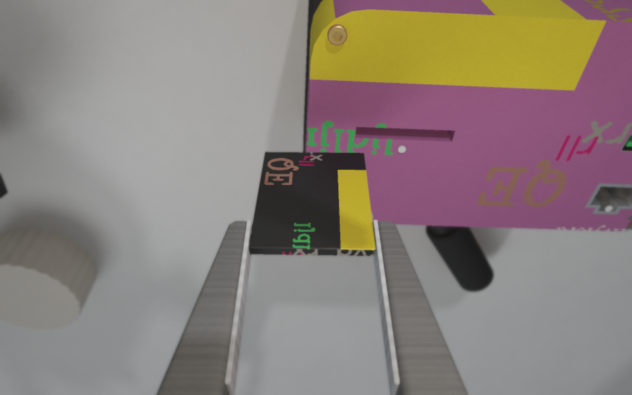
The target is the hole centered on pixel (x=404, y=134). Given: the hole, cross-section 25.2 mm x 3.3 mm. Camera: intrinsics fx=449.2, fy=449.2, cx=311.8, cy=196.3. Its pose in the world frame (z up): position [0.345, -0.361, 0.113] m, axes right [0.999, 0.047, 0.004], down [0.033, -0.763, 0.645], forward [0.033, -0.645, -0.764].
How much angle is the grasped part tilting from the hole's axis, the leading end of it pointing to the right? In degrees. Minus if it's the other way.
1
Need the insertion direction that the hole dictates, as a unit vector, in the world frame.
[0.00, 0.00, -1.00]
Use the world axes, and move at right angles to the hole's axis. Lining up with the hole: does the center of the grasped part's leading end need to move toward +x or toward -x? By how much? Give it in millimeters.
23.0 mm +x
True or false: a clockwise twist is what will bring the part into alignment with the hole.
True
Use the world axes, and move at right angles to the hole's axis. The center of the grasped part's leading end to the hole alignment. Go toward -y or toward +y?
+y
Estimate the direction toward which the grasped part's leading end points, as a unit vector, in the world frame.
[0.02, 0.00, -1.00]
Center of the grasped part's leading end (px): [314, 155]
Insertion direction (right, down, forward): [0.00, -0.65, 0.76]
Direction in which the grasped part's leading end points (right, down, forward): [0.02, -0.64, 0.76]
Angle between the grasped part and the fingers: 5 deg
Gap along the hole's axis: 7.2 mm
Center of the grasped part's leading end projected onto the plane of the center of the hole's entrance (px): [314, 139]
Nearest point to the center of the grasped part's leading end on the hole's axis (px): [409, 150]
